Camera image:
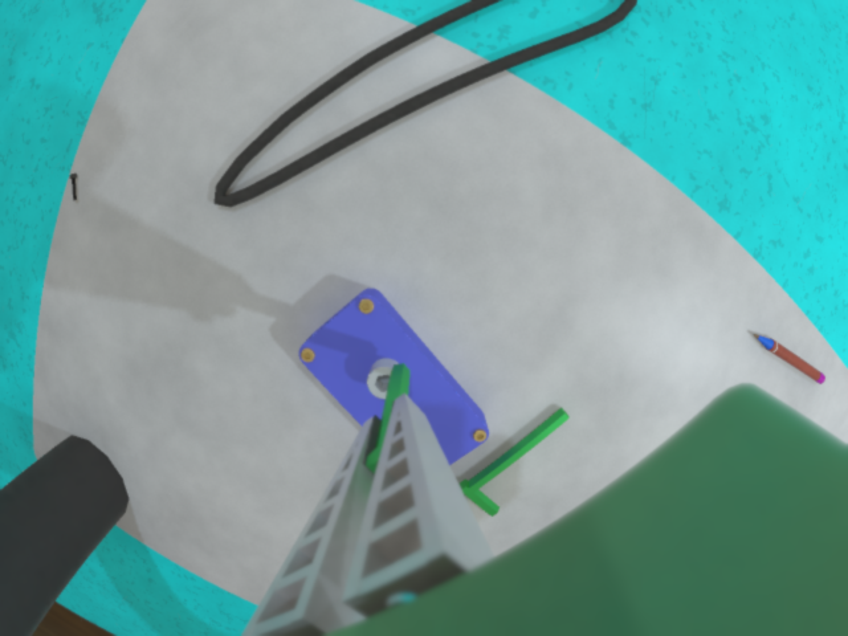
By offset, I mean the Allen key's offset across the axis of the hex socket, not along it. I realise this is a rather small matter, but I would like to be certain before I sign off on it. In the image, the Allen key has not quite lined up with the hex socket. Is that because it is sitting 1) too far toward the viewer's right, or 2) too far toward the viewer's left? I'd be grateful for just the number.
1
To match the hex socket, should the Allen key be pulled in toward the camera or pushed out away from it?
Pushed out
